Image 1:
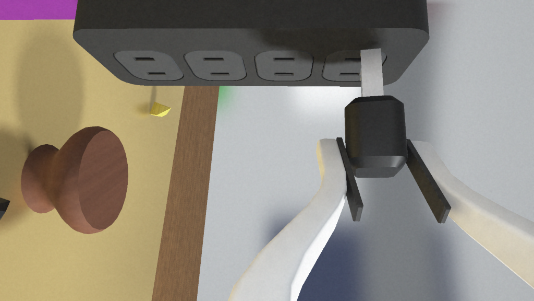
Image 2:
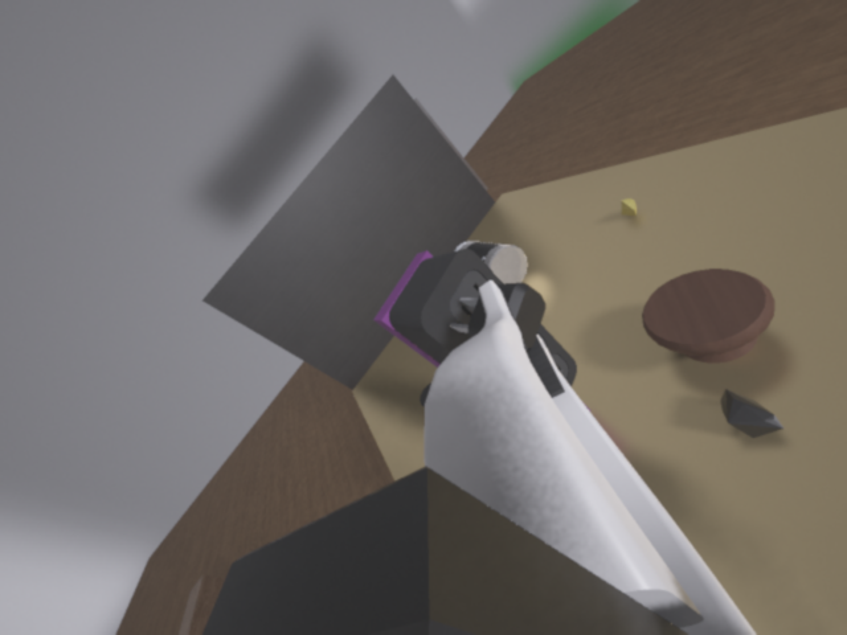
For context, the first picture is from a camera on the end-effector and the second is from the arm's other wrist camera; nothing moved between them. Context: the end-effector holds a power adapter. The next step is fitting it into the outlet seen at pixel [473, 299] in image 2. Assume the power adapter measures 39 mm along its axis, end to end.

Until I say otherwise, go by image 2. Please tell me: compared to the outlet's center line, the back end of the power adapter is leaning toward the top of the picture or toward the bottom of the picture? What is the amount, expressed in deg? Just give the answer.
down, 2 degrees
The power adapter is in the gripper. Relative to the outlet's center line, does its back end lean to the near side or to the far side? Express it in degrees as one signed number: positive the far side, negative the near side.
-1
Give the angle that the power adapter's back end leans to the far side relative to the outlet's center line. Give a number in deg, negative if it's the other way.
-1
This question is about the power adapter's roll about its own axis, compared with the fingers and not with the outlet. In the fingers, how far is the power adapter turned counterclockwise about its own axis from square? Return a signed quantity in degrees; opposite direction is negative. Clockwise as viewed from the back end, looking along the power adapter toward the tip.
15
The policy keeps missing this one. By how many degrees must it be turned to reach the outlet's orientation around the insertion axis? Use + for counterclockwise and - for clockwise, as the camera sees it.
-11°
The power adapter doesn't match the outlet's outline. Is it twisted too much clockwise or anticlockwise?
anticlockwise
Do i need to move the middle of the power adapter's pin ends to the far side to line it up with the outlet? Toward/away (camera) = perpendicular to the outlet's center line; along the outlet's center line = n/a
yes
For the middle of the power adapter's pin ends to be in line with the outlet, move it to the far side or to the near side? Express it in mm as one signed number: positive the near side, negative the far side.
-10
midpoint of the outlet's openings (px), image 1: [352, 67]
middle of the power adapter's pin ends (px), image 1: [369, 58]
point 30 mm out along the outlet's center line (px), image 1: [354, 145]
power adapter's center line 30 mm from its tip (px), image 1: [374, 143]
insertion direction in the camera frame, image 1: [0.02, -0.98, 0.21]
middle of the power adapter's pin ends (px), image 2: [459, 314]
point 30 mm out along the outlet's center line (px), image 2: [523, 297]
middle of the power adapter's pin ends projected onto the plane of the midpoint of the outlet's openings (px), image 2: [457, 314]
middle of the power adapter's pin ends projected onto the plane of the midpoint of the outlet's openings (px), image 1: [369, 53]
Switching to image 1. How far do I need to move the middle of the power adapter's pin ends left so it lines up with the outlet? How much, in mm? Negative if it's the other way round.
6
